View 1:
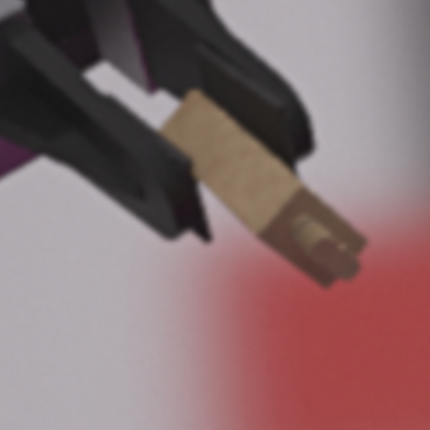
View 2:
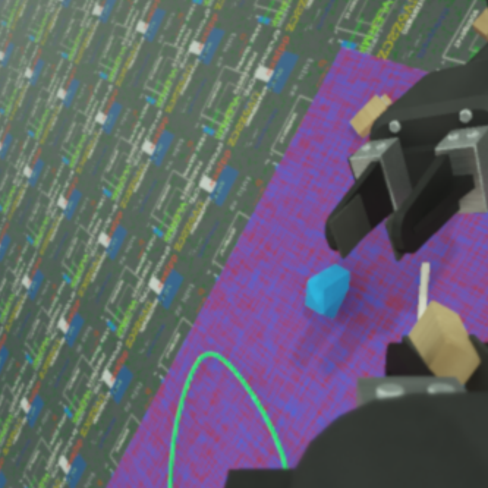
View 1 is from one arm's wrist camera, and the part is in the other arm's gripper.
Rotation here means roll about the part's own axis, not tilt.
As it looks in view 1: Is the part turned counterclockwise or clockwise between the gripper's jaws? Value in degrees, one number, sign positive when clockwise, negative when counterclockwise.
-28

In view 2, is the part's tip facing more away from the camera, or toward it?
Away

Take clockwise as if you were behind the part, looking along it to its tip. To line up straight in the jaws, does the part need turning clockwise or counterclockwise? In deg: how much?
Counterclockwise, 28°

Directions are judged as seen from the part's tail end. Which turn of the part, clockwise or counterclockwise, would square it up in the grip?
Counterclockwise
